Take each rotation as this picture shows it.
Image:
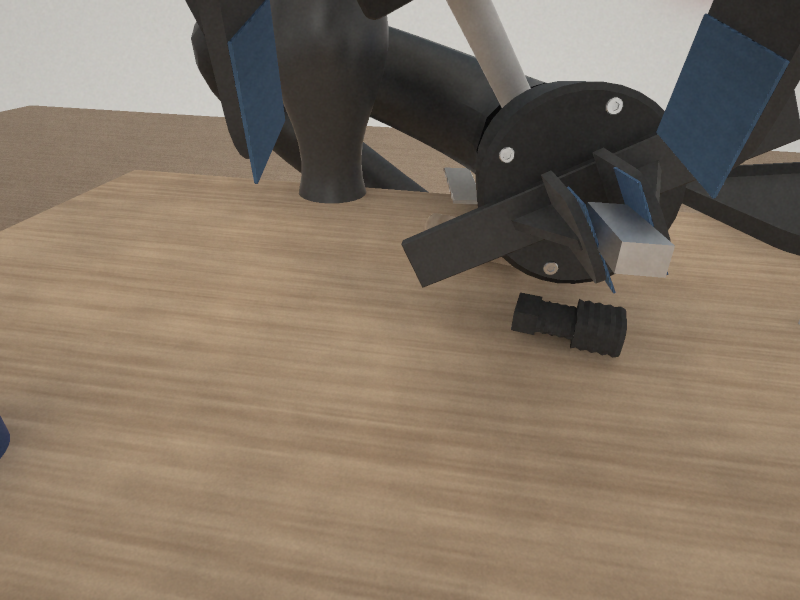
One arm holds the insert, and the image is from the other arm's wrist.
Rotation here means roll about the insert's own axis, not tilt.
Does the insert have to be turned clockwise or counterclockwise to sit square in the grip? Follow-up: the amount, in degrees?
counterclockwise, 28.4°
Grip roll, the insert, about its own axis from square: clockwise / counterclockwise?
clockwise
